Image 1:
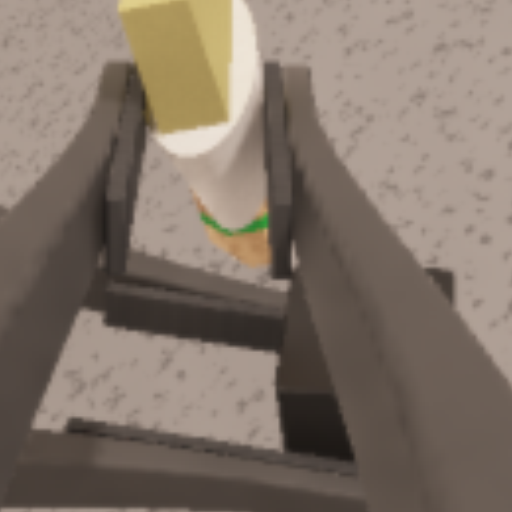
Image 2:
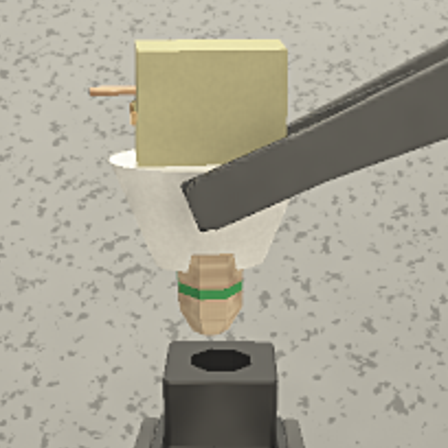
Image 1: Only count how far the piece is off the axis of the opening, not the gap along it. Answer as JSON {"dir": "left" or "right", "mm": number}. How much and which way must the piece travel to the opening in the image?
{"dir": "right", "mm": 11.0}
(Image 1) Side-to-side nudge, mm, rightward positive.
11.0 mm
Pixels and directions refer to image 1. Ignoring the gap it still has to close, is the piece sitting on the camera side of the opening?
No
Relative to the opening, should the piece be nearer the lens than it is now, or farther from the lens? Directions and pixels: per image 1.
Nearer
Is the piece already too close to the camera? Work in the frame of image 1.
No
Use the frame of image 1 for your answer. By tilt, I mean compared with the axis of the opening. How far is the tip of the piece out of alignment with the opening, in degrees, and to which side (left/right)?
9 degrees, right
